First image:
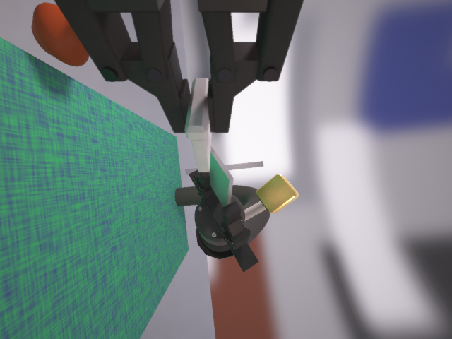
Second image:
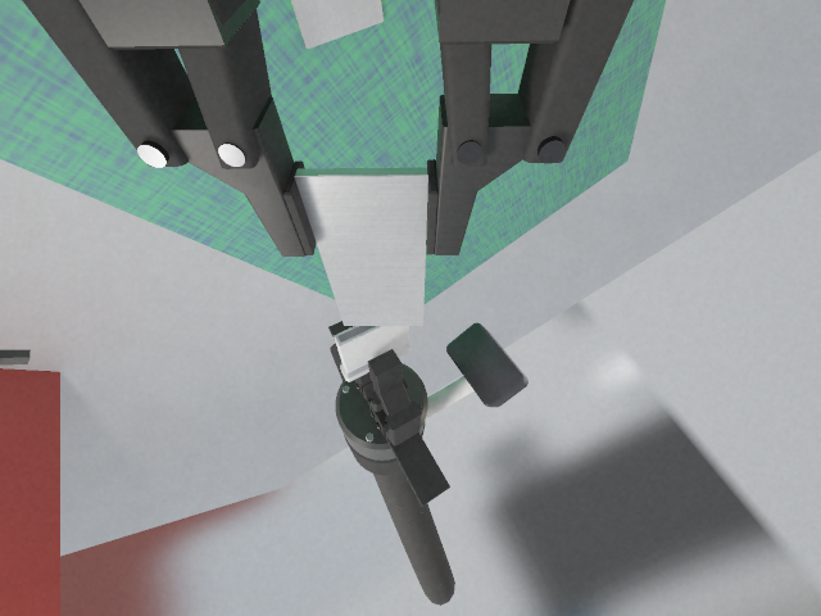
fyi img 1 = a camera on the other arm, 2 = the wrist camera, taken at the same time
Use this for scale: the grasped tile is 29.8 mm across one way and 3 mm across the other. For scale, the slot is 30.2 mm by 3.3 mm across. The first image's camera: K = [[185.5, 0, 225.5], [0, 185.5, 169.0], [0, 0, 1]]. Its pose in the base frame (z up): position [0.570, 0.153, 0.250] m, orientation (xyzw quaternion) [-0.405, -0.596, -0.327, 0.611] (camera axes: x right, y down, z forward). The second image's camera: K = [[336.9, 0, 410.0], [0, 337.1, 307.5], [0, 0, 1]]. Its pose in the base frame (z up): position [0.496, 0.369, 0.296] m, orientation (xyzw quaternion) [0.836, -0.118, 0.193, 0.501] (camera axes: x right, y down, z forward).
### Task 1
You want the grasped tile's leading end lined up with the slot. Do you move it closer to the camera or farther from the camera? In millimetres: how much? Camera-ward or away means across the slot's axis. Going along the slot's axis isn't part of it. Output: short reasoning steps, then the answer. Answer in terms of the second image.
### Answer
The second image: tip at (383, 322), slot at (373, 323)
The first image: tip at (219, 160), slot at (205, 149)
Let g be the gap along the axis, d the offset away from the second image's camera, and s the offset to the right in the second image
s ≈ 4.3 mm
In the second image it looks -0.2 mm out along the axis: 0.54 g + 0.84 d - 0.02 s = -0.2
In the first image it looks 7.1 mm across the axis (right is positive): -0.97 d + 0.23 s = 7.1
Solving: g = 9.6 mm, d = -6.3 mm
Answer: 6.3 mm farther

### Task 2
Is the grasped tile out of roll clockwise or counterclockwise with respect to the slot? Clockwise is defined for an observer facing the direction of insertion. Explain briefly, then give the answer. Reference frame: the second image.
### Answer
Across its tip, its midline runs from (344, 322) to (423, 322)
Matched to the slot, that would run from (348, 340) to (417, 306)
So it's rolled about 31° clockwise
Answer: Clockwise

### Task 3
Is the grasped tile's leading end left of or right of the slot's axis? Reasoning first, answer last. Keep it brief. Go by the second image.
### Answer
Tip at (383, 322), slot at (373, 323)
Gap along the axis ≈ 9.8 mm
Pushed straight in, it lands at (384, 335)
Its miss has a component of 10.6 px right
Scale that way ≈ 2.46 px/mm
Offset = 10.6 / 2.46 = 4.3 mm
Answer: Right

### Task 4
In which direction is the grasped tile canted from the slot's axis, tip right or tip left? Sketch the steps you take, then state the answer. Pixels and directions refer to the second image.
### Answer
Tip at (383, 322)
50 mm back along its center line: (368, 219)
If it were straight, that would be at (377, 219)
The difference has a component of 8.3 px left
At about 3.9 px/mm, that's 8.3 / 3.9 = 2.1 mm
Its back end leans asin(2.1 / 50) = 2° that way, so its tip points right
Answer: Right

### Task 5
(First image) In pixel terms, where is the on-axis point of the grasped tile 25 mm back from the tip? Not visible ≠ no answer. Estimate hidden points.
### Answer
(219, 179)

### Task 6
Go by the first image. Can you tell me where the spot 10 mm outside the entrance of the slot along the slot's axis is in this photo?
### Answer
(207, 159)

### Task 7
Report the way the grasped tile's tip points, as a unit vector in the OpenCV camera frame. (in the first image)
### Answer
[0.02, -0.50, -0.86]

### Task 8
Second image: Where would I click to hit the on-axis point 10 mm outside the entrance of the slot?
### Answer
(371, 309)

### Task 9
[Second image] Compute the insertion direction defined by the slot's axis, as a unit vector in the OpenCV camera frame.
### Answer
[-0.03, 0.57, 0.82]

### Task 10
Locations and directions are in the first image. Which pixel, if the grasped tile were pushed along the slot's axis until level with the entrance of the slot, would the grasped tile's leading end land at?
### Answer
(218, 151)
